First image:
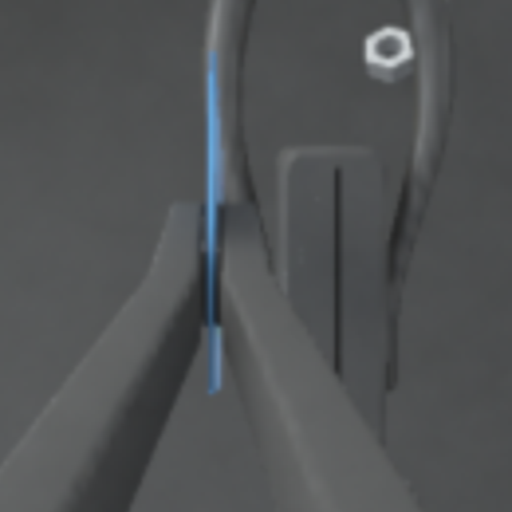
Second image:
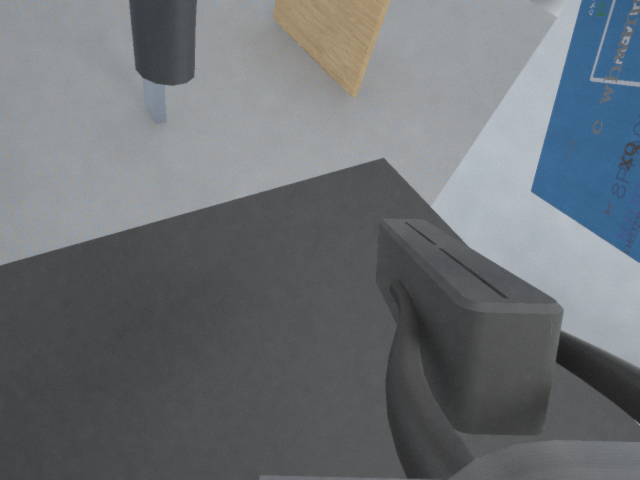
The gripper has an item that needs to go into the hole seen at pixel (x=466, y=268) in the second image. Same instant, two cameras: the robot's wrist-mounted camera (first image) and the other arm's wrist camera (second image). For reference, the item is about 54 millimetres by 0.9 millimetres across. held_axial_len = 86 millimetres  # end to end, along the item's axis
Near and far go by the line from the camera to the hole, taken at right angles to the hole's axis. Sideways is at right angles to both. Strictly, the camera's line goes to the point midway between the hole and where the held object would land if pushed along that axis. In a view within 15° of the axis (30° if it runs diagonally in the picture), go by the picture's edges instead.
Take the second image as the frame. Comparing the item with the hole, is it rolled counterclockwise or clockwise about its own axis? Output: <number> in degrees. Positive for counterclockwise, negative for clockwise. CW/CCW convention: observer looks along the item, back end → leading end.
0.0
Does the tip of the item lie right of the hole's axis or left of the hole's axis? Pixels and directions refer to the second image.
right
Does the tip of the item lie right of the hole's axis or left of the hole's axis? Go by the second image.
right
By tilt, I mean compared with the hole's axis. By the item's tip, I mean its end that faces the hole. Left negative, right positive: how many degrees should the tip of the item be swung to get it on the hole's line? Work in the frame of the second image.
6.0°
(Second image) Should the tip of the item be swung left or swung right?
It should be swung right.
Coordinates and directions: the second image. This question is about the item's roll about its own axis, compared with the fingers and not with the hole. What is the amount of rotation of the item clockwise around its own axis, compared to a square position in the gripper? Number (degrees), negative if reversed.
0.0
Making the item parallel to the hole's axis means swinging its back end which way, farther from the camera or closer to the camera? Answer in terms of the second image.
farther
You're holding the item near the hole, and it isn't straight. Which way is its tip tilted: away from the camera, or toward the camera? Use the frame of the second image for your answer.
away
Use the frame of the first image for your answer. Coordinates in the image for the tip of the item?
[219, 268]
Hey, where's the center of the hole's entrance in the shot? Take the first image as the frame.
[338, 276]
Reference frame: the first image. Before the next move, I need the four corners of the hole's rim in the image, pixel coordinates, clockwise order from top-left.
[335, 171], [341, 171], [340, 380], [334, 380]
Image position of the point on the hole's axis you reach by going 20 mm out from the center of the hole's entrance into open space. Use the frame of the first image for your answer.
[346, 288]
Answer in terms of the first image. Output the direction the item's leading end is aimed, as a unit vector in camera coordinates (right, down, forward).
[0.00, 0.20, 0.98]
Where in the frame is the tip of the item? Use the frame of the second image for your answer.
[575, 220]
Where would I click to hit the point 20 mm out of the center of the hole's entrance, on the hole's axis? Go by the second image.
[473, 206]
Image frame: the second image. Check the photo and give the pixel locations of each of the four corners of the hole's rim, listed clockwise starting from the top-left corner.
[438, 248], [442, 248], [507, 297], [502, 296]
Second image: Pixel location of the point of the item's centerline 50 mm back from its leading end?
[636, 34]
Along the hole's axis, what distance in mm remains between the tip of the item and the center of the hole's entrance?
16.9 mm
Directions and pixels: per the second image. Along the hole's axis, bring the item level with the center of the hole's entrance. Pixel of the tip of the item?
[566, 274]
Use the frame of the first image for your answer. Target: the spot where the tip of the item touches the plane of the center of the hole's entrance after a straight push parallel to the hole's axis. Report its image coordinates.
[220, 259]
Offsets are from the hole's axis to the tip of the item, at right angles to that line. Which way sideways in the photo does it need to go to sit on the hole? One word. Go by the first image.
right
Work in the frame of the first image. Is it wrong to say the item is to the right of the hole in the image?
Yes
